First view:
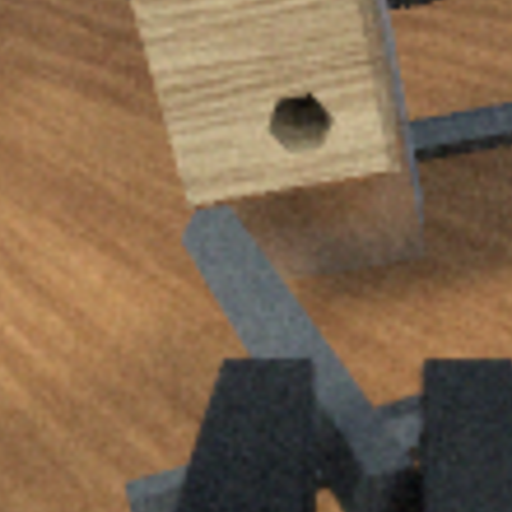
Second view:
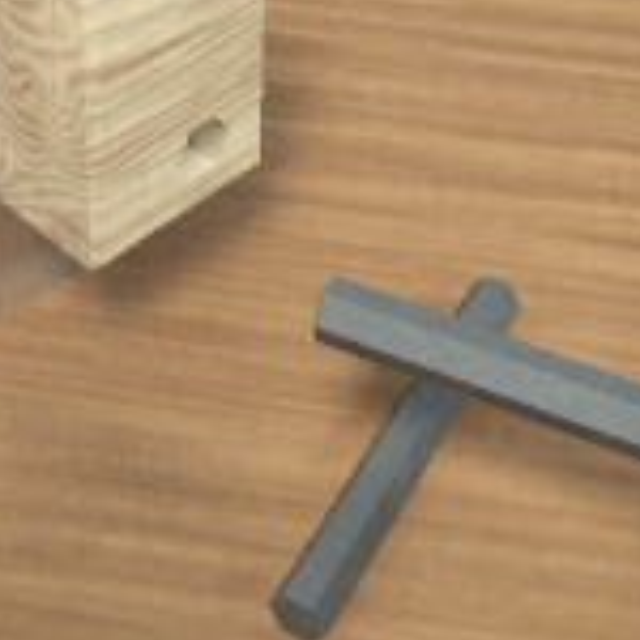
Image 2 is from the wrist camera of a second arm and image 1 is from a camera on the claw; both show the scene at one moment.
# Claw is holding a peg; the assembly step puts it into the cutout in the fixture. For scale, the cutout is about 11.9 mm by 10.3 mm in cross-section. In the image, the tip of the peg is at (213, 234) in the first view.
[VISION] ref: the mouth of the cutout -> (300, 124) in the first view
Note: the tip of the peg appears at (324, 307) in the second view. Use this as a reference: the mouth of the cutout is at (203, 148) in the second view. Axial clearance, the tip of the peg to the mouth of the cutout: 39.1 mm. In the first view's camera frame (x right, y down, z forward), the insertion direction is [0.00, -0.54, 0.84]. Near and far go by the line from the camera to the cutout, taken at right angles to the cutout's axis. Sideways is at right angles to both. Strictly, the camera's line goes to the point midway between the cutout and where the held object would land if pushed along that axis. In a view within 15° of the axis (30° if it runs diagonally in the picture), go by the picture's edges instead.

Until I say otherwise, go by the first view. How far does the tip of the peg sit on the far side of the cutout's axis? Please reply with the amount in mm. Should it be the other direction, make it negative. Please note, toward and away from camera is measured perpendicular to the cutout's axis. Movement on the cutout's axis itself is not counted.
5
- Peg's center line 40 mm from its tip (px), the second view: (578, 399)
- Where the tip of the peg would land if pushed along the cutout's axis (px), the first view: (235, 140)
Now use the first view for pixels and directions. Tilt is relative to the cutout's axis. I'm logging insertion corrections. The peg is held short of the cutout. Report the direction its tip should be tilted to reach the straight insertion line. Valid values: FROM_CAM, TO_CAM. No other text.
TO_CAM
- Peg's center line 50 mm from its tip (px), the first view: (314, 388)
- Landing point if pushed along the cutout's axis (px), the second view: (151, 184)
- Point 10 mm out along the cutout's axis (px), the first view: (297, 145)
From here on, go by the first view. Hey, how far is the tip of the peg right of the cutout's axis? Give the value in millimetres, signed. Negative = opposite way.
-11
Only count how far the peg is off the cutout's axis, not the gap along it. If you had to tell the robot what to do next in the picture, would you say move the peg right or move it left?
I'd say move it right.
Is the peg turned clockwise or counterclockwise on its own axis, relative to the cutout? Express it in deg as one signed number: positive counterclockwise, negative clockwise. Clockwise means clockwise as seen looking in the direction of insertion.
-11
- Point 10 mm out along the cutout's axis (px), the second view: (244, 176)
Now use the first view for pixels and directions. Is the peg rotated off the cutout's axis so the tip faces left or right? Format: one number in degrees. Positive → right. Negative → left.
-19
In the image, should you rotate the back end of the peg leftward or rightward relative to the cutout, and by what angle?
Leftward, 19°
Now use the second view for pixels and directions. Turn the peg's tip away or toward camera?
away
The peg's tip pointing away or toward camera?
toward
